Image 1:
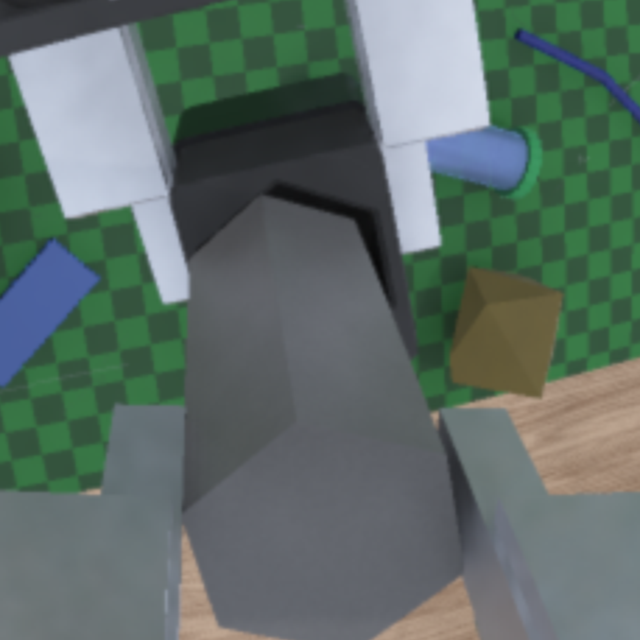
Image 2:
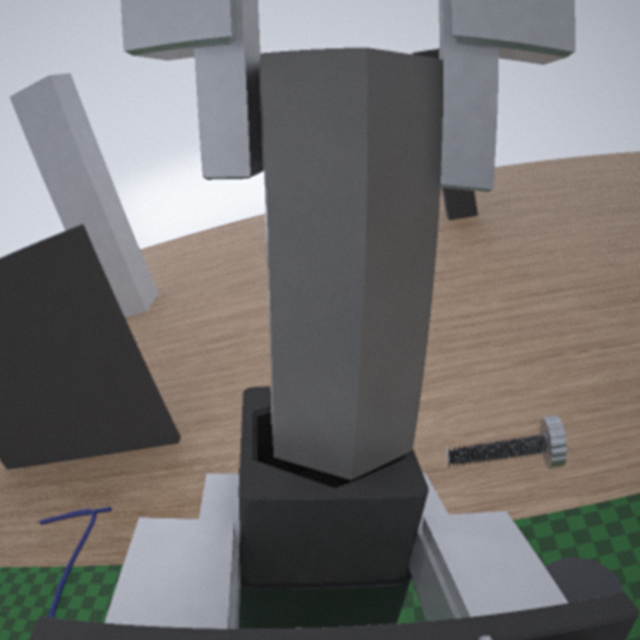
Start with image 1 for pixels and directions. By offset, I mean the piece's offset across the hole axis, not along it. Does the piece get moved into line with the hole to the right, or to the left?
right

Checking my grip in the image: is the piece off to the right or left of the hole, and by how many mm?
Left, 2.7 mm

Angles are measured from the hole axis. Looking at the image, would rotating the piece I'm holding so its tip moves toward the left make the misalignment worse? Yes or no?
Yes
